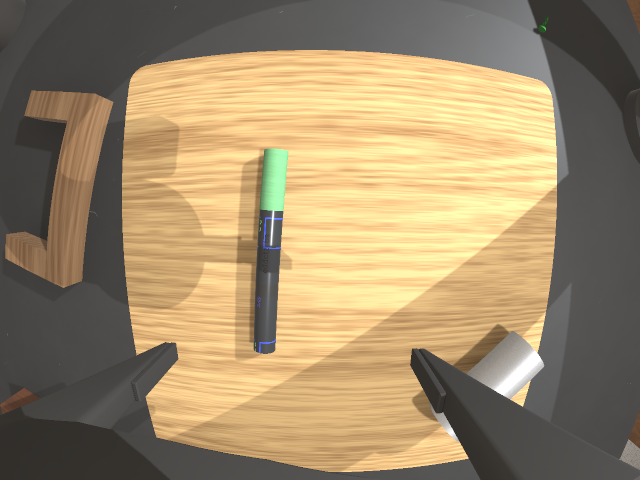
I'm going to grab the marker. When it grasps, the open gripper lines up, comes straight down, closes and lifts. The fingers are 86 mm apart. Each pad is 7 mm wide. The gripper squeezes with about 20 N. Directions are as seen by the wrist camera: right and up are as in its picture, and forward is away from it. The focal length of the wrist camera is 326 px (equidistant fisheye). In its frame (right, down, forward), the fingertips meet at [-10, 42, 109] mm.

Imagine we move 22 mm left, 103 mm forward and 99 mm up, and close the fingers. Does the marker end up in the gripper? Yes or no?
Yes

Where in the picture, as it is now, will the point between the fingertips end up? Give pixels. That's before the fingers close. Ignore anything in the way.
[271, 155]

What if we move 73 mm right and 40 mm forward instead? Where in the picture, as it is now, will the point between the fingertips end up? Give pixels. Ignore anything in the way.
[446, 324]

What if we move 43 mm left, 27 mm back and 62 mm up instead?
[135, 169]
